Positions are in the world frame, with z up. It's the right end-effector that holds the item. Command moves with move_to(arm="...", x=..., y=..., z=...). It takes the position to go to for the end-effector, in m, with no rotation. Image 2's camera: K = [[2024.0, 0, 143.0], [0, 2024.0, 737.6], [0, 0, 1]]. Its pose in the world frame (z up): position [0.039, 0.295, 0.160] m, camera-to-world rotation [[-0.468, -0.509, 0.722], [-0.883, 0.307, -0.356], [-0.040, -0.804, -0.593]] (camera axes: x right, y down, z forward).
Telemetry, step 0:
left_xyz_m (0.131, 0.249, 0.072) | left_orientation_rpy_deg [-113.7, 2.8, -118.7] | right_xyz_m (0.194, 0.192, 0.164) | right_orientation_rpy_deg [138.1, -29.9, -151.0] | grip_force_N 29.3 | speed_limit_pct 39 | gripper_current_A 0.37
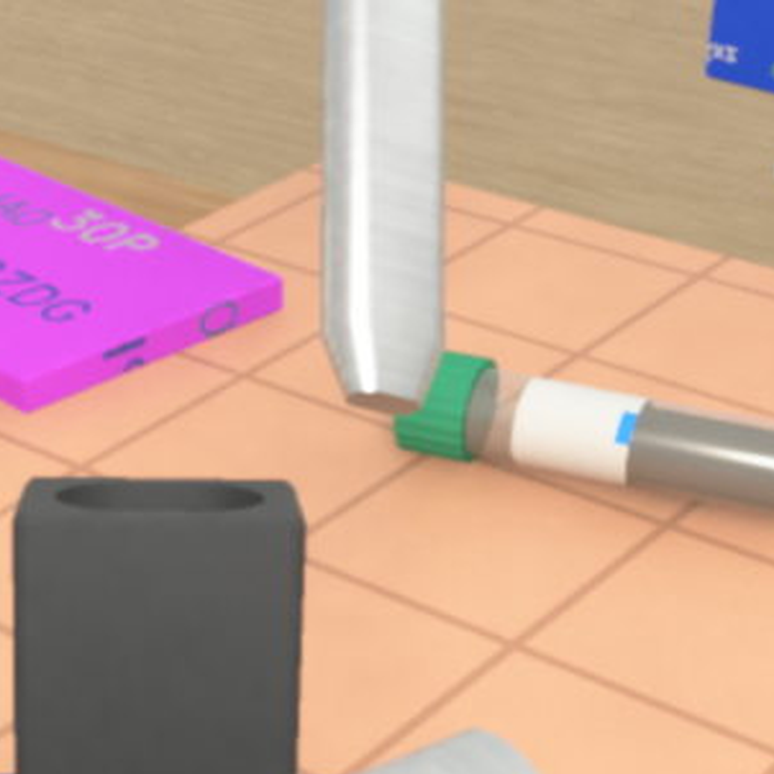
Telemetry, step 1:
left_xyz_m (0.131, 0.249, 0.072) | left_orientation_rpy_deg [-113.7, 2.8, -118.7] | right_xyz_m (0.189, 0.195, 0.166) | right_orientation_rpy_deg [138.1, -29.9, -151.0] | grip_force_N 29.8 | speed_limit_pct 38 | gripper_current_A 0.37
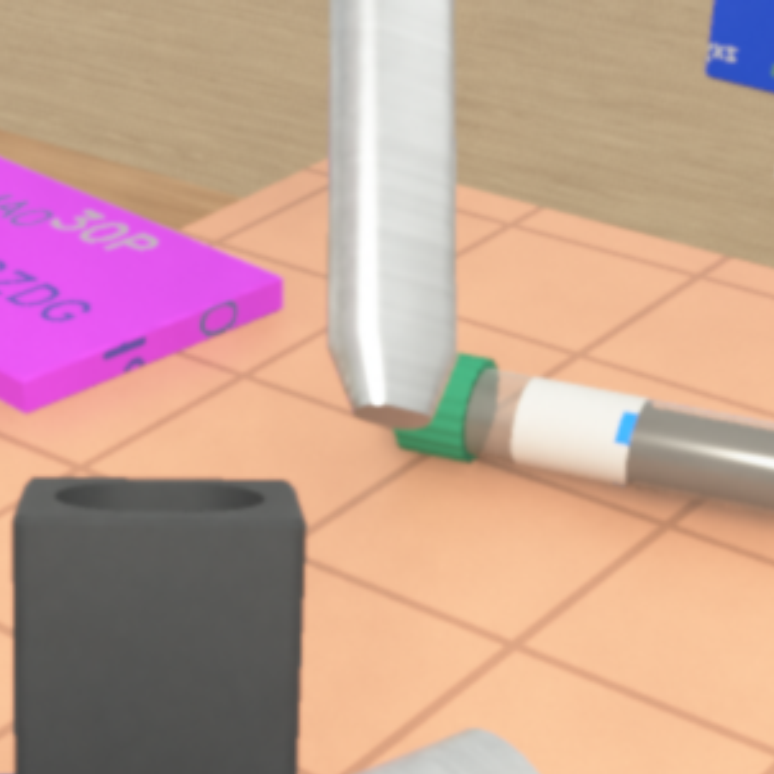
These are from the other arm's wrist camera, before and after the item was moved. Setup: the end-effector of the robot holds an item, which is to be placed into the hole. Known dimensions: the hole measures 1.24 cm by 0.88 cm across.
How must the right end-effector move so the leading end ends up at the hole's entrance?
move_to(arm="right", x=0.194, y=0.208, z=0.162)
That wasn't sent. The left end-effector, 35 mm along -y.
move_to(arm="left", x=0.131, y=0.214, z=0.072)
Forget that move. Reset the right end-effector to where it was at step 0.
move_to(arm="right", x=0.194, y=0.192, z=0.164)
